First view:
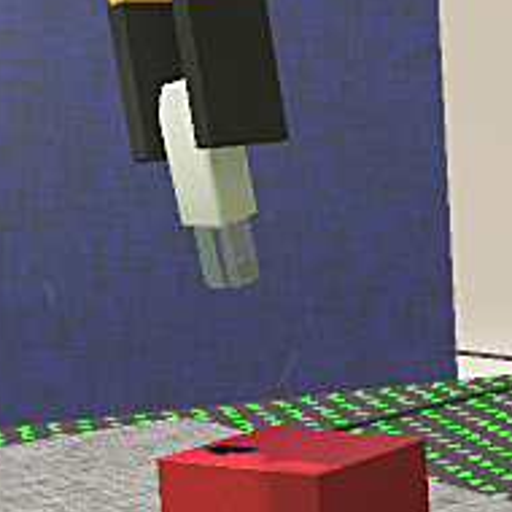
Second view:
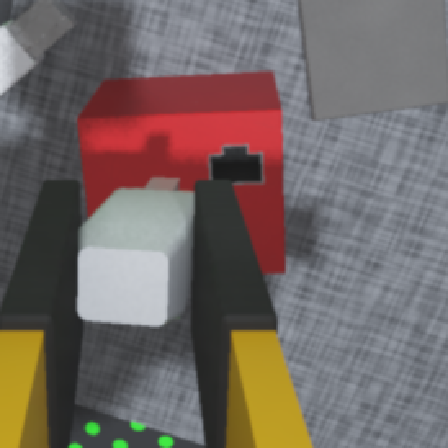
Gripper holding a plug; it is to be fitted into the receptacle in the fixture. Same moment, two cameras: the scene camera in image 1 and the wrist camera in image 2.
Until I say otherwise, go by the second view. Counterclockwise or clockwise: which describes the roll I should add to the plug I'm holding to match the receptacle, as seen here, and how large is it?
Counterclockwise, 5°.
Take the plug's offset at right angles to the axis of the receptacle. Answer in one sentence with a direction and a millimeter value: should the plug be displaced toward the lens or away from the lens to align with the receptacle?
It should be displaced 7.2 mm away from the lens.
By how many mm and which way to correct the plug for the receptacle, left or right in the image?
14.0 mm right
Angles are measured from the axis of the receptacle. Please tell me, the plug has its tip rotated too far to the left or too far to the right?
Too far to the right.
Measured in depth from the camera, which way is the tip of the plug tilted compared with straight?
Away from the camera
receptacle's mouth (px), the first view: [231, 449]
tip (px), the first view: [233, 281]
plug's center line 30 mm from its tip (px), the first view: [206, 155]
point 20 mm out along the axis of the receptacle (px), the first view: [225, 369]
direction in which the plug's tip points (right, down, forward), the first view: [0.16, 0.93, 0.34]
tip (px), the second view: [165, 206]
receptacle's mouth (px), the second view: [236, 168]
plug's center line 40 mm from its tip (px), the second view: [131, 270]
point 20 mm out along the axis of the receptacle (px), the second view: [236, 201]
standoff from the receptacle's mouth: 42.7 mm
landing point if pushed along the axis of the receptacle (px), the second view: [181, 135]
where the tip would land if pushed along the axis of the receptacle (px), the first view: [246, 461]
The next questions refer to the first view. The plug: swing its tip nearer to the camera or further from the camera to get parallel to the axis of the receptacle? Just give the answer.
nearer
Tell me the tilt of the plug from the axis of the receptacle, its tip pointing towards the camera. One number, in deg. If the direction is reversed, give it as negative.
-9
